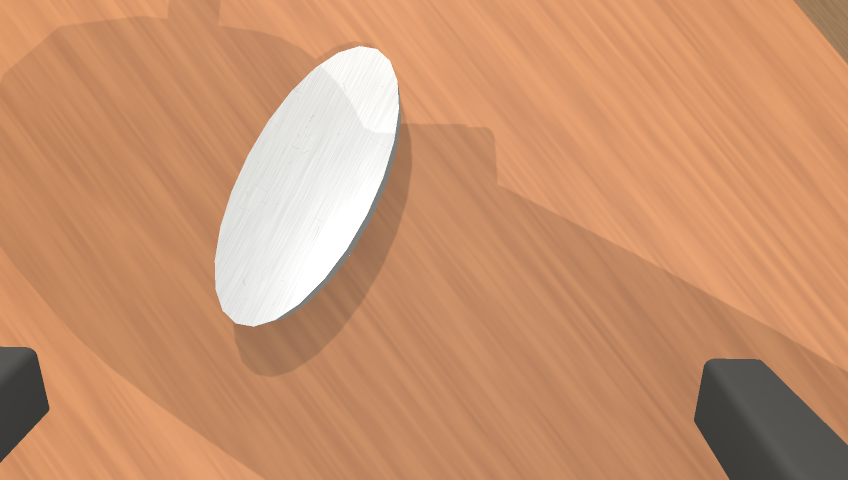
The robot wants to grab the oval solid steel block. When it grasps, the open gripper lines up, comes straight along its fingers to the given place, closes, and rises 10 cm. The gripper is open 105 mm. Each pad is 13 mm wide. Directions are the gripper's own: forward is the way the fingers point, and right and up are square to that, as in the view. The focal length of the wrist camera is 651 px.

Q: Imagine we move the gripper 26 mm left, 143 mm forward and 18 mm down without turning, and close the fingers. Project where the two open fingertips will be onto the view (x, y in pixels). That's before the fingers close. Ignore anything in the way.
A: (198, 208) and (477, 212)

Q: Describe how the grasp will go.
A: It's held firmly, and lifts cleanly.

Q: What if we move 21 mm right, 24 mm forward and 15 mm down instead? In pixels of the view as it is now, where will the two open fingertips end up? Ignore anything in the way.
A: (228, 379) and (747, 388)

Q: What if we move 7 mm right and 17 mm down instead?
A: (106, 465) and (727, 477)

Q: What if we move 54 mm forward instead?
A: (171, 254) and (612, 260)
